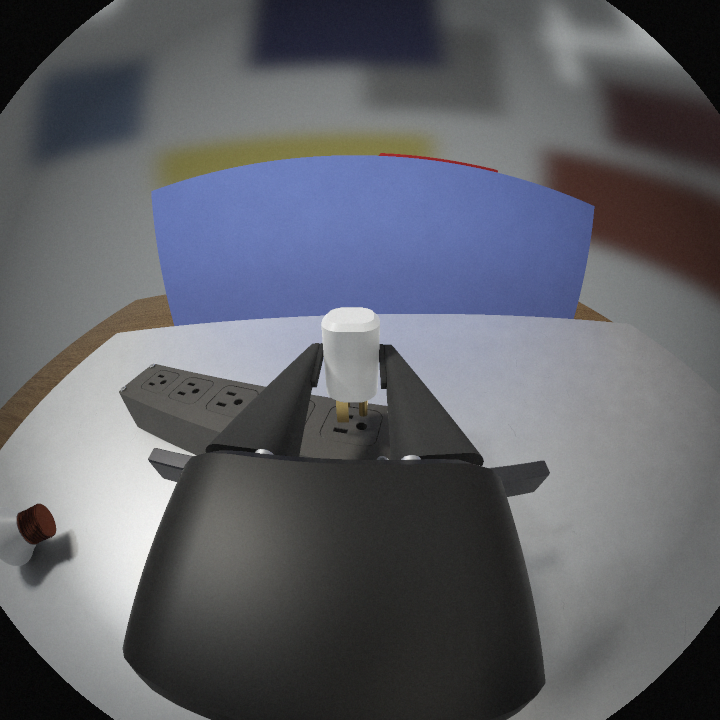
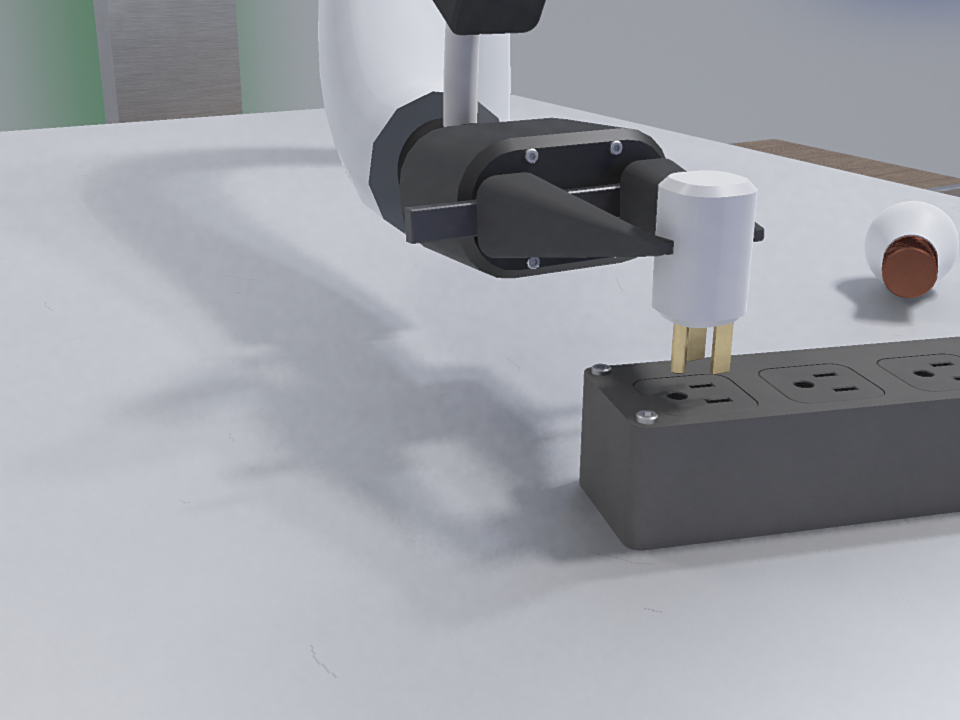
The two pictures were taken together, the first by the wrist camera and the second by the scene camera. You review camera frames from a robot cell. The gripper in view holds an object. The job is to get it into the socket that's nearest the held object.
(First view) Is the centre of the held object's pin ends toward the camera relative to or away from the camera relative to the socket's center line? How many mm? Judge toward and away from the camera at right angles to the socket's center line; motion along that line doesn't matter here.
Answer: Toward, 0.5 mm
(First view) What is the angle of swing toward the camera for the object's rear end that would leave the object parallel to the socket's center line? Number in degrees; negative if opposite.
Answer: 0
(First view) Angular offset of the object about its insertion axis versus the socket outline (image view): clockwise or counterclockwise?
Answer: counterclockwise
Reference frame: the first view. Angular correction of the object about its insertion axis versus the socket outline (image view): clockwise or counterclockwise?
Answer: clockwise
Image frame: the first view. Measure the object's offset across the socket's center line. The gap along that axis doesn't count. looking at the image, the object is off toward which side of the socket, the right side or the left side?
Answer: the right side
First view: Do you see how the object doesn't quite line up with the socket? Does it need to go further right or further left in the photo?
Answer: It needs to go further left.
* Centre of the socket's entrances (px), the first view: [351, 424]
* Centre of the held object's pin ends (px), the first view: [352, 414]
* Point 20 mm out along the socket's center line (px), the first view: [351, 397]
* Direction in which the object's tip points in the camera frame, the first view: [0.00, 0.86, 0.51]
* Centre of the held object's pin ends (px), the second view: [693, 368]
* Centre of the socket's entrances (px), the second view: [694, 394]
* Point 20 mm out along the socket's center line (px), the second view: [699, 333]
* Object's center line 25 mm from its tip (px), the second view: [699, 291]
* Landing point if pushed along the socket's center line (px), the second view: [691, 393]
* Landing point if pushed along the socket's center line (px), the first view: [353, 424]
